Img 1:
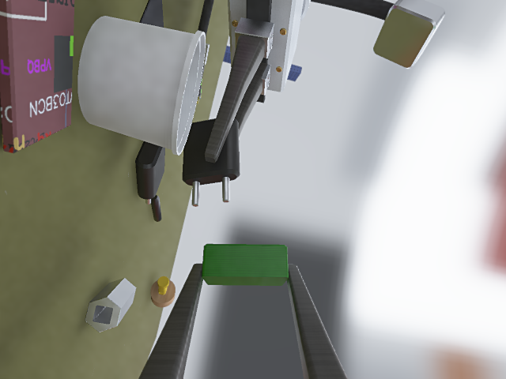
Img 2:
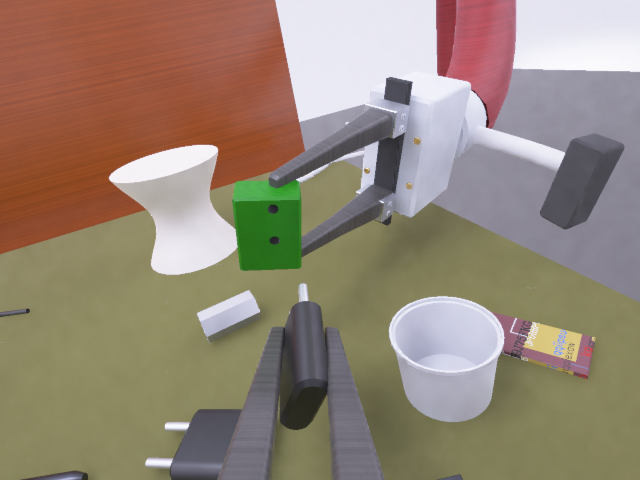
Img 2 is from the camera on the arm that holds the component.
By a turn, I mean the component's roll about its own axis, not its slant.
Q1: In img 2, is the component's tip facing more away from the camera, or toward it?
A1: Away

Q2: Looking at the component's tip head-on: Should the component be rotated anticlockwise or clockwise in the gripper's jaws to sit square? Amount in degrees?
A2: Clockwise, 14°

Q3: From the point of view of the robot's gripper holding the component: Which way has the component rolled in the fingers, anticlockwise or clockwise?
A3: Clockwise
